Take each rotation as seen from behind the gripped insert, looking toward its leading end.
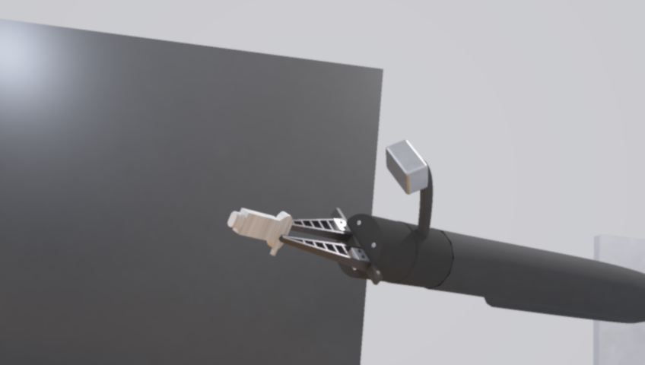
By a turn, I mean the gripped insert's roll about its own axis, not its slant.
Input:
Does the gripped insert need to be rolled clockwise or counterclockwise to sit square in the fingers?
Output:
Counterclockwise
